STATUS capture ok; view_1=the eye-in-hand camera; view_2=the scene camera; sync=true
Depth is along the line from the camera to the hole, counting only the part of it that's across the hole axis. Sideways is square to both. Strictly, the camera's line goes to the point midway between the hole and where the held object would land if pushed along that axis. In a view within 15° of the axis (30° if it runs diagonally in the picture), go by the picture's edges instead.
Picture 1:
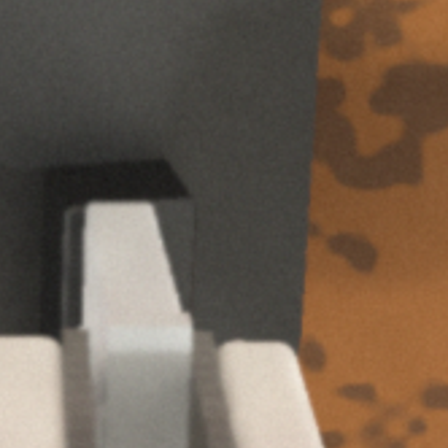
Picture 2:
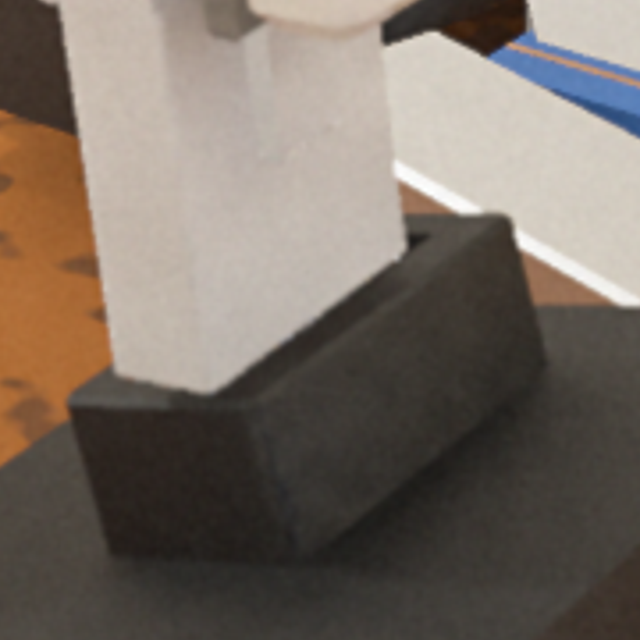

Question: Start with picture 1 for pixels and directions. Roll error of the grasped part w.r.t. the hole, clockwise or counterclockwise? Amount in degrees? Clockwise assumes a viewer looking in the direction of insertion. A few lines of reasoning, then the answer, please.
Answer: Across its leading end, its midline runs from [83, 292] to [149, 291]
Matched to the hole, that would run from [83, 292] to [149, 292]
So it's rolled about 0°
So: 0 degrees
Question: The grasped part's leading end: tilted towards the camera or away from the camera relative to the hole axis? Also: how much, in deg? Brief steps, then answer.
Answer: Leading end at [116, 292]
20 mm back along its center line: [141, 412]
If it were straight, that would be at [177, 411]
The difference has a component of 14.7 px towards the camera
At about 9.98 px/mm, that's 14.7 / 9.98 = 1.5 mm
Its tail end leans asin(1.5 / 20) = 4° that way, so its leading end points away from the camera
So: away, 4 degrees
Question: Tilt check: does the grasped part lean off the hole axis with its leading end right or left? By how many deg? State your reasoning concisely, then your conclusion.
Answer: Leading end at [116, 292]
20 mm back along its center line: [141, 412]
If it were straight, that would be at [177, 411]
The difference has a component of 33.0 px left
At about 11.65 px/mm, that's 33.0 / 11.65 = 2.8 mm
Its tail end leans asin(2.8 / 20) = 8° that way, so its leading end points right
So: right, 8 degrees
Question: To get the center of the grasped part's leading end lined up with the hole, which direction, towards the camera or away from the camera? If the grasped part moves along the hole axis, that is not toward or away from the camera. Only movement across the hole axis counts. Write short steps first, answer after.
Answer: Picture 1: leading end at [116, 292], hole at [128, 325]
Picture 2: leading end at [265, 313], hole at [293, 301]
Let g be the gap along the axis, d the offset away from picture 1's camera, and s the offset to the right in picture 1
s ≈ 0.4 mm
In picture 1 it looks -3.2 mm out along the axis: 0.57 g + 0.82 d = -3.2
In picture 2 it looks -0.2 mm out along the axis: 0.95 g + 0.31 d + 0.08 s = -0.2
Solving: g = 1.3 mm, d = -4.8 mm
So: away
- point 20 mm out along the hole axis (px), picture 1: [190, 447]
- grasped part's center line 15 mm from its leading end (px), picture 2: [230, 56]
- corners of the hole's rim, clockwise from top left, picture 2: [142, 372], [342, 233], [436, 233], [239, 374]
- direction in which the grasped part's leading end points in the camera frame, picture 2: [0.10, 0.91, 0.40]
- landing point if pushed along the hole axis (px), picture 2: [270, 334]
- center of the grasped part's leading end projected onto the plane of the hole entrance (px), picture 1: [113, 285]
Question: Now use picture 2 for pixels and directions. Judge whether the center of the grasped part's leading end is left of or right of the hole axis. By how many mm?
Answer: left, 1.7 mm
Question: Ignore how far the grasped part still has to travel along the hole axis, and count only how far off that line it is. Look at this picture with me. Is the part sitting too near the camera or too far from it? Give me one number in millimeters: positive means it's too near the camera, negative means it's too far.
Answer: +4.5 mm
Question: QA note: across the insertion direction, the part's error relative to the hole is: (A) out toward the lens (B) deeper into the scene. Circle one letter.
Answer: A
